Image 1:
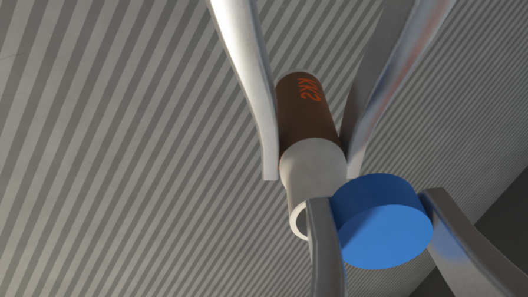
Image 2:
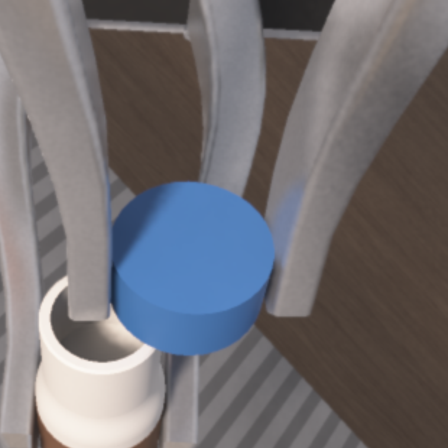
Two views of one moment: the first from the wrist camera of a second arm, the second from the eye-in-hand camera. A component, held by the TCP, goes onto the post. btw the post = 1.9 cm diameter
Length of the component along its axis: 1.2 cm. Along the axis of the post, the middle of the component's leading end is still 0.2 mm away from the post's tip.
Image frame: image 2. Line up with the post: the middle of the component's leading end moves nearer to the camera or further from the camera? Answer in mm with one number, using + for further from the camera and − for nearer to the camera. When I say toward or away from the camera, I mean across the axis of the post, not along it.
-6.2
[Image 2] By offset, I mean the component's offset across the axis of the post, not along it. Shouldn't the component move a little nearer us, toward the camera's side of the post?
Yes
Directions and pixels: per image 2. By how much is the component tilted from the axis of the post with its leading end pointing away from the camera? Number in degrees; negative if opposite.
0
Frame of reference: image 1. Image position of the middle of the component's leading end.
(371, 206)
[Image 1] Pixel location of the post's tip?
(323, 221)
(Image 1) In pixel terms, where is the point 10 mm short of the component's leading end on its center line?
(381, 234)
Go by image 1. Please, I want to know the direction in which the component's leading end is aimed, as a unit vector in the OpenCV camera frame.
[-0.01, -0.58, 0.81]
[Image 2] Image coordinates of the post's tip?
(102, 316)
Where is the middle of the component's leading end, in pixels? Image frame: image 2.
(185, 289)
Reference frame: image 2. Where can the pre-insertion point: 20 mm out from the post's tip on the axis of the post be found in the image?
(103, 236)
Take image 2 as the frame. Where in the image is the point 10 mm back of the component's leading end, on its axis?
(191, 250)
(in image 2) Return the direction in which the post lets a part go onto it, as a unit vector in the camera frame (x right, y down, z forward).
[-0.04, 0.58, 0.81]
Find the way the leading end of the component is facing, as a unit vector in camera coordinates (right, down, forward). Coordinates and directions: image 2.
[-0.04, 0.58, 0.81]
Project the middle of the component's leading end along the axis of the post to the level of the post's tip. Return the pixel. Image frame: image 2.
(184, 290)
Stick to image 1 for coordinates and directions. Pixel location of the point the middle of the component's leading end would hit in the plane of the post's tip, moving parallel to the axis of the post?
(370, 205)
